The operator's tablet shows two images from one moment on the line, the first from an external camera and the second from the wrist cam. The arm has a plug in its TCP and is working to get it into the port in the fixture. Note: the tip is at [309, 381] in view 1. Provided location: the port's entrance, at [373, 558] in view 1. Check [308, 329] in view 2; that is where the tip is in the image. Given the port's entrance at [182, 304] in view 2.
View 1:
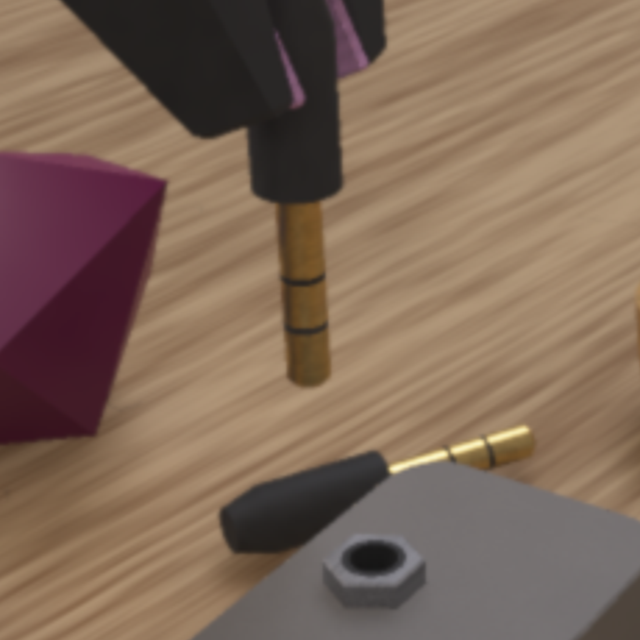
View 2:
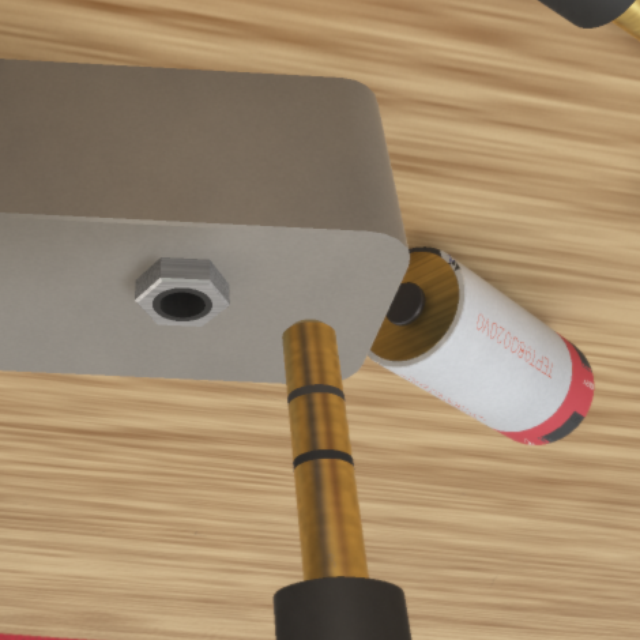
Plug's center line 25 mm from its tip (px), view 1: [299, 220]
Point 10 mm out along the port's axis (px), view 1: [370, 496]
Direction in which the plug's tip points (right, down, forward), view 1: [0.01, 0.85, 0.52]
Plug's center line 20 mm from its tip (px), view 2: [326, 494]
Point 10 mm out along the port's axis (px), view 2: [181, 364]
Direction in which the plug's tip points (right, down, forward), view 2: [0.01, -0.76, 0.65]
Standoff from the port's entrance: 15.7 mm
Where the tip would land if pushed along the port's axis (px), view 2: [297, 227]
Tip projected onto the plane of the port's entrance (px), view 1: [315, 474]
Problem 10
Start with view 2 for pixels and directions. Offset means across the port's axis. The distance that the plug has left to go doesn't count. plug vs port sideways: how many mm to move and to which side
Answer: 16.5 mm, left
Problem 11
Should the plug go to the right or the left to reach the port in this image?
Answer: The left
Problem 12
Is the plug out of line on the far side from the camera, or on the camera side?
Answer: On the camera side, 17.6 mm.
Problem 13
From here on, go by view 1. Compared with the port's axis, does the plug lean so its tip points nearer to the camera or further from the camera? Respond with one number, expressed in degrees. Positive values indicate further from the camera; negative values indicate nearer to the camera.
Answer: 0
